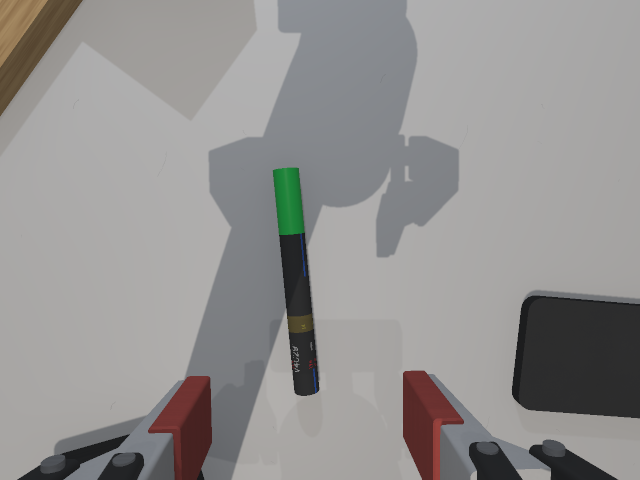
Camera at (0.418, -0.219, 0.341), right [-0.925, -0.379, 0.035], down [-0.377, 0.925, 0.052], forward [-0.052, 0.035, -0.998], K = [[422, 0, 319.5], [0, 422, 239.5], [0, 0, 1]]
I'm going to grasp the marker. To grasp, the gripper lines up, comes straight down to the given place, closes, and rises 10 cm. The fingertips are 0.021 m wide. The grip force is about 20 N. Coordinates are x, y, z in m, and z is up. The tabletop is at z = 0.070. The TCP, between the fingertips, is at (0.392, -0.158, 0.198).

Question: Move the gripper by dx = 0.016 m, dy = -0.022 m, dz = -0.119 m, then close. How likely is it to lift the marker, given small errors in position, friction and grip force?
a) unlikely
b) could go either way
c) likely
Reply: b

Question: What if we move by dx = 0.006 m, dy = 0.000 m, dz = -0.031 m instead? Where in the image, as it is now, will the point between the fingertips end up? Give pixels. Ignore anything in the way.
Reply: (294, 369)

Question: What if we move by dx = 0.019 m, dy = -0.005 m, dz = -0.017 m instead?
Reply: (265, 358)

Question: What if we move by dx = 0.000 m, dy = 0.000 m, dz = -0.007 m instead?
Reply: (307, 398)

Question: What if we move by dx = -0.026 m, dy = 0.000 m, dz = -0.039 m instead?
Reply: (361, 388)

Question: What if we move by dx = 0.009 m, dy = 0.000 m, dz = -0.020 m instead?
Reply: (285, 376)

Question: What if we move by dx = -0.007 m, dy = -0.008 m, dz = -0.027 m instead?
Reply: (329, 366)

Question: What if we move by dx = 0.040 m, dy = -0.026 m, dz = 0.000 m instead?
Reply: (228, 295)
